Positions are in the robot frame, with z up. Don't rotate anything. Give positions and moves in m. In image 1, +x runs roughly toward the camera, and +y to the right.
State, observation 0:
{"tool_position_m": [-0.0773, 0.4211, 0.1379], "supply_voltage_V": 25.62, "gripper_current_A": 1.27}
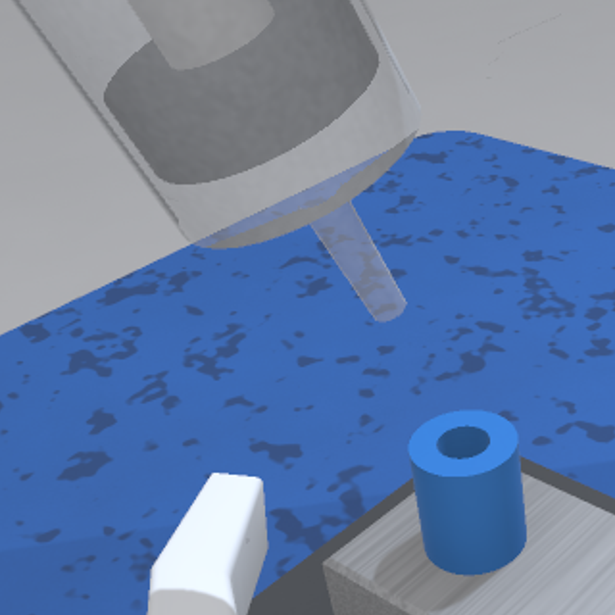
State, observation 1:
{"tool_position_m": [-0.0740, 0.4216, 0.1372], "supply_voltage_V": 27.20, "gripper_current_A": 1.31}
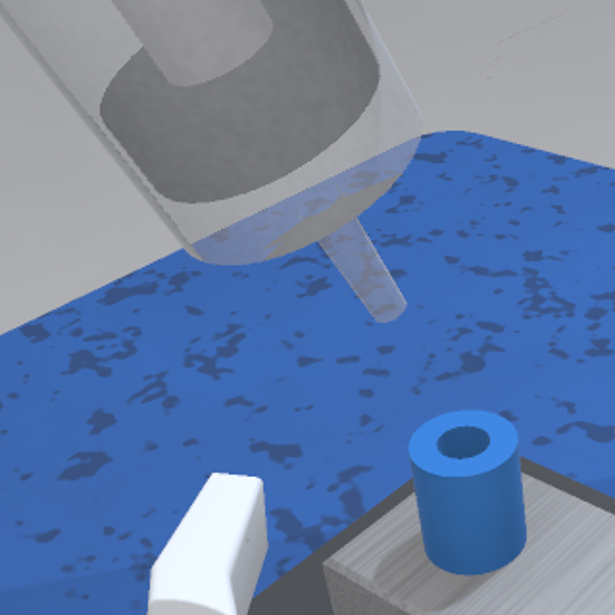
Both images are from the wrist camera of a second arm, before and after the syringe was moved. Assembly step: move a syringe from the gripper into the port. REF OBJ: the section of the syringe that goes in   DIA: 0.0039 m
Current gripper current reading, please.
1.31 A
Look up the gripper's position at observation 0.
[-0.0773, 0.4211, 0.1379]
